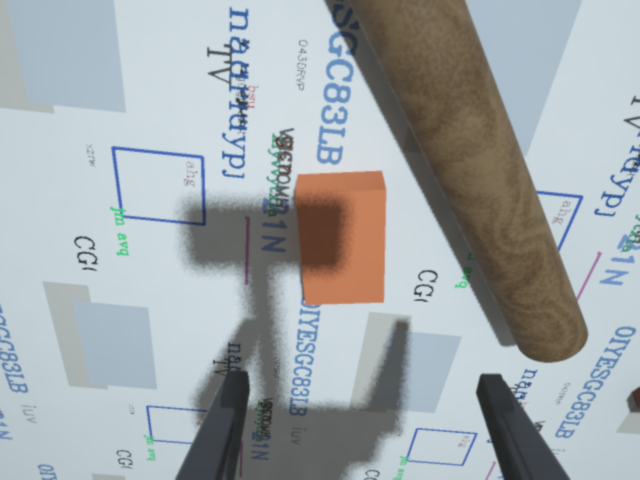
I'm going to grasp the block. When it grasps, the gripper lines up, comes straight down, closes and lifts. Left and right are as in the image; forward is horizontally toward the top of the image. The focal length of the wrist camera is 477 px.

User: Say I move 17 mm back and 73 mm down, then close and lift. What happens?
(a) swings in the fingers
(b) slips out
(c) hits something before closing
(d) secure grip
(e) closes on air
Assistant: d

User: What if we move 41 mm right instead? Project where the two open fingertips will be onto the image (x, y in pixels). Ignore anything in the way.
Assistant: (396, 382) and (626, 384)

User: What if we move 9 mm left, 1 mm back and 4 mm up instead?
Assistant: (215, 395) and (447, 398)

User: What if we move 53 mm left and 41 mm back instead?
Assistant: (99, 464) and (292, 467)

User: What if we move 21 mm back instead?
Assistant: (255, 427) and (465, 430)
